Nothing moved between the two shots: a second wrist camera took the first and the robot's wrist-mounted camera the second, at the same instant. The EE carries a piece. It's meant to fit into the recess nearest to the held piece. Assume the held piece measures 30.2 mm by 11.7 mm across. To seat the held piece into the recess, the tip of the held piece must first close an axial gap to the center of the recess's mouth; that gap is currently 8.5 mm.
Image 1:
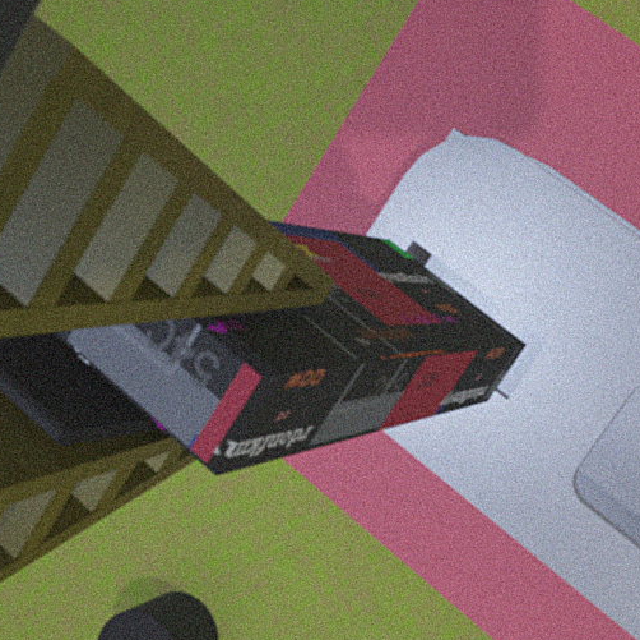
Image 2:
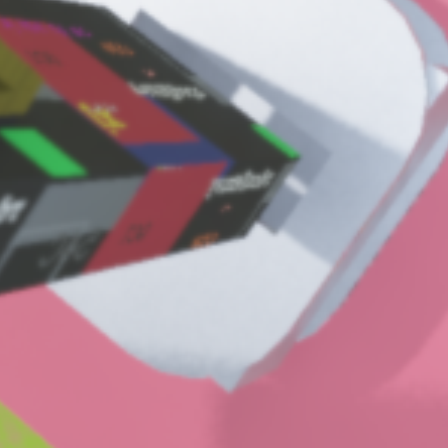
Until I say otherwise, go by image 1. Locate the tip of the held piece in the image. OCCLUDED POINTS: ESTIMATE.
[440, 319]
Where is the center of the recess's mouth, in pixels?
[459, 318]
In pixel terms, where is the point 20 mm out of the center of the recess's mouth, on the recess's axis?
[411, 320]
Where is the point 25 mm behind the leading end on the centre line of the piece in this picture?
[370, 321]
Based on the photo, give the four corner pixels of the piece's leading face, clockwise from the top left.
[393, 247], [520, 345], [488, 392], [363, 294]
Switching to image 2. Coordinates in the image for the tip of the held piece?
[178, 120]
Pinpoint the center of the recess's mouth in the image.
[206, 120]
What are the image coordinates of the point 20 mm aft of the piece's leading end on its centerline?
[98, 120]
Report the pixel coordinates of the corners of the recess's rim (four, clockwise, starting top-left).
[140, 6], [332, 153], [275, 236], [87, 89]
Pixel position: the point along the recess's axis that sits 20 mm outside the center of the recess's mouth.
[135, 120]
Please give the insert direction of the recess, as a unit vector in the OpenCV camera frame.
[0.26, -0.02, 0.97]
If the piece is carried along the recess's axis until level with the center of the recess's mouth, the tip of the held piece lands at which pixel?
[206, 120]
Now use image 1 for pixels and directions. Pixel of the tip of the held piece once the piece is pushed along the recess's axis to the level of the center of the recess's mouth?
[459, 318]
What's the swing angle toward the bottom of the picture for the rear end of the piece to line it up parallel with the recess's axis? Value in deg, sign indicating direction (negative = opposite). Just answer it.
+0.1
